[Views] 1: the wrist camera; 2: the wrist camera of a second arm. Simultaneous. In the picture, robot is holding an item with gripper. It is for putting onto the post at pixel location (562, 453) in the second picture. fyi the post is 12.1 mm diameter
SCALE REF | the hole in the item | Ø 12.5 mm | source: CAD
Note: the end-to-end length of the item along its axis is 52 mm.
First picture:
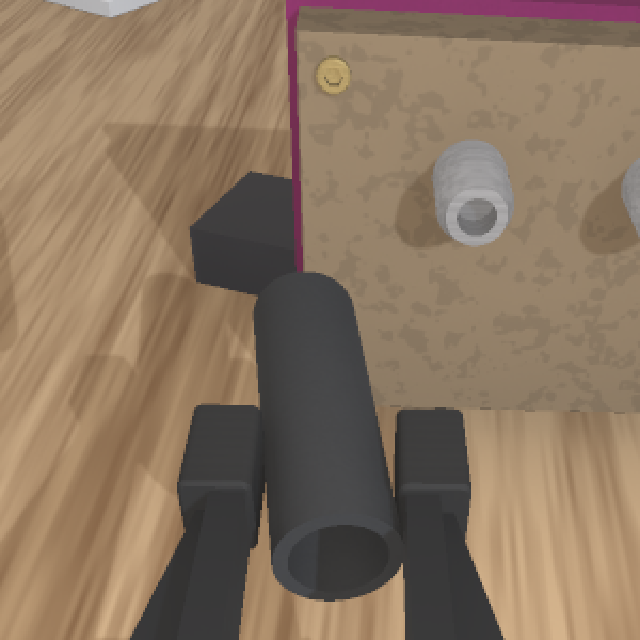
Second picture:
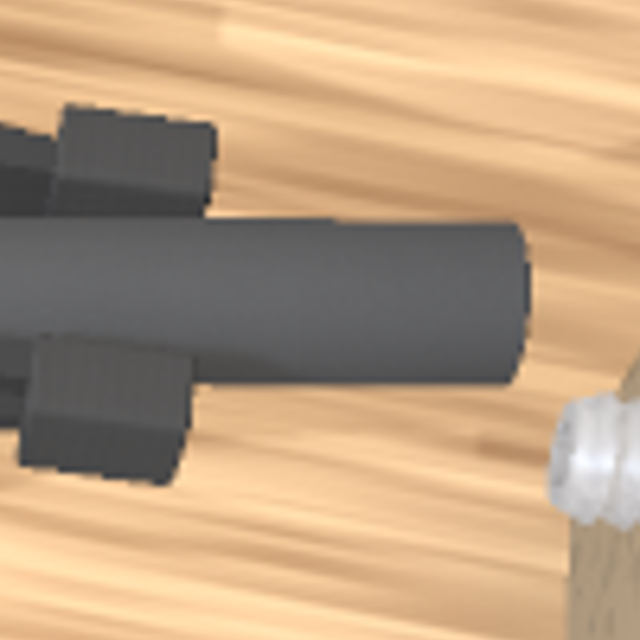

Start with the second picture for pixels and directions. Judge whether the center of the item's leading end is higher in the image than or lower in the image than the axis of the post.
Higher

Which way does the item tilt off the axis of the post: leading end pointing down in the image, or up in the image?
Up

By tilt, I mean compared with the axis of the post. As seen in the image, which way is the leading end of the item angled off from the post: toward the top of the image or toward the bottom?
top

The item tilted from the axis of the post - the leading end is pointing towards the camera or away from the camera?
Away

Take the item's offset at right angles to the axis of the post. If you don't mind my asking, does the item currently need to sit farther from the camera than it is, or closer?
closer

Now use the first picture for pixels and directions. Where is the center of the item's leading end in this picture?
(304, 315)

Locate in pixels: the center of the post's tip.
(476, 217)

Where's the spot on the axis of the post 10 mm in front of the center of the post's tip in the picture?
(482, 250)

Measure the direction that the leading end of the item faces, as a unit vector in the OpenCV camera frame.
[-0.16, -0.72, 0.67]

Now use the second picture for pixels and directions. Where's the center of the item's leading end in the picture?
(509, 304)

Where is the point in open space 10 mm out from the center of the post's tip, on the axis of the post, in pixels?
(452, 438)

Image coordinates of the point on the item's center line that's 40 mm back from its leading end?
(107, 301)

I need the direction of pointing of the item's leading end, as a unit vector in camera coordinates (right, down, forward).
[1.00, 0.00, 0.03]

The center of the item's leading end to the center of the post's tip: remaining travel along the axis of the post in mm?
1.2 mm

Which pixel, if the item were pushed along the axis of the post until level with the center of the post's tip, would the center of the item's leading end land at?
(521, 306)

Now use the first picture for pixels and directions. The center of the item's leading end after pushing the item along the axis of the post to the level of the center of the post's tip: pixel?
(304, 310)

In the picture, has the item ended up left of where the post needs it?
Yes

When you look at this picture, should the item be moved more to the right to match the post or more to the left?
right
